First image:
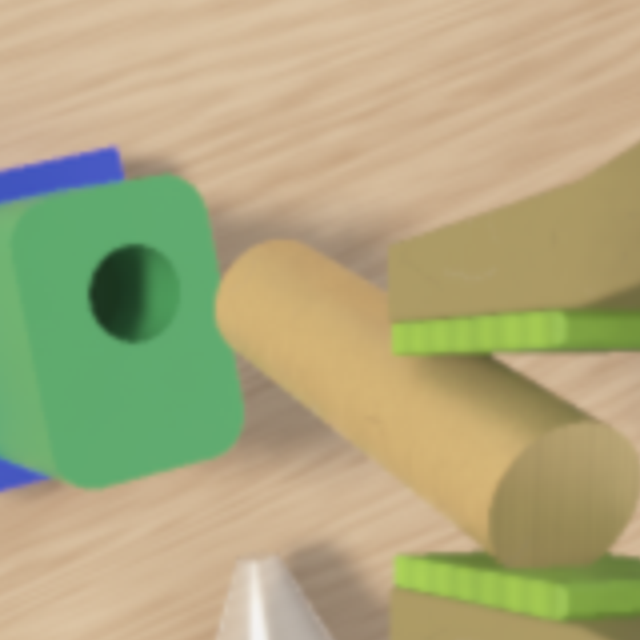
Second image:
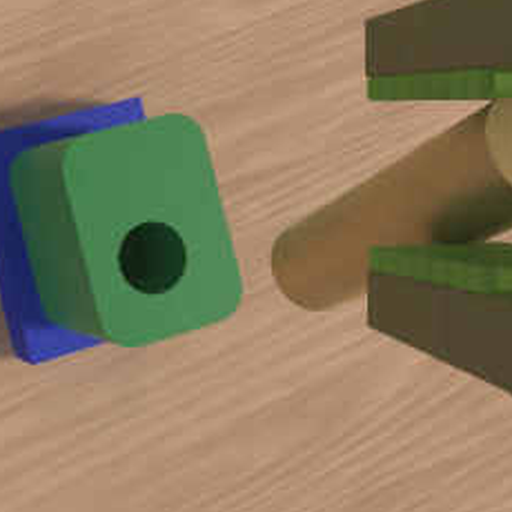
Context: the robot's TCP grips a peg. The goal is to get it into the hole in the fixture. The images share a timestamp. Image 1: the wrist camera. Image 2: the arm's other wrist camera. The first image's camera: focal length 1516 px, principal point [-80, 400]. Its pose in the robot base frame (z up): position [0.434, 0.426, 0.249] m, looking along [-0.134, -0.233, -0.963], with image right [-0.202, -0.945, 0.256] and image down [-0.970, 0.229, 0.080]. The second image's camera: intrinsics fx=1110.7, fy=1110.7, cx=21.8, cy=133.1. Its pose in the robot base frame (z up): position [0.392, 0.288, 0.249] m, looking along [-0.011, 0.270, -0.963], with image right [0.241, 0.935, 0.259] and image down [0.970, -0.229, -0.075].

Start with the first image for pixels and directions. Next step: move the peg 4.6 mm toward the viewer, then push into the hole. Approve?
Not yet. That move goes the wrong way. Swing the peg's rear end 17 degrees toward the top of the picture, pivoting on its tip. Move the peg 4.6 mm away from the viewer. Then push it straight in.
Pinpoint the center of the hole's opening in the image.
[134, 293]
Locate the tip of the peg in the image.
[273, 299]
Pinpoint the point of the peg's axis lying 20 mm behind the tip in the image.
[380, 373]
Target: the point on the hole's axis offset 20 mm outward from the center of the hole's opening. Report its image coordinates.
[205, 295]
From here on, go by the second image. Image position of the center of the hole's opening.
[152, 257]
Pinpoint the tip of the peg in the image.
[312, 267]
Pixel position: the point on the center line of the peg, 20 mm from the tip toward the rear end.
[396, 222]
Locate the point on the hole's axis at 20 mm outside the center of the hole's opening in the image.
[202, 262]
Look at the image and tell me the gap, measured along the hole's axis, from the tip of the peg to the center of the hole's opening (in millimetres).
44.6
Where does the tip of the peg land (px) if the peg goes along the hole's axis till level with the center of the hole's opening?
[178, 256]
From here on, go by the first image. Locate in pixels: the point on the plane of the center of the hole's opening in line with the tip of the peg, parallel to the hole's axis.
[100, 293]
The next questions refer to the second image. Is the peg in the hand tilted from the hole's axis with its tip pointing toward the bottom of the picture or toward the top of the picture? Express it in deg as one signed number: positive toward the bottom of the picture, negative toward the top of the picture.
17
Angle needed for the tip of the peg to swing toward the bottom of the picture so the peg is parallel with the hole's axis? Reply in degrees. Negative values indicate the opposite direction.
-17
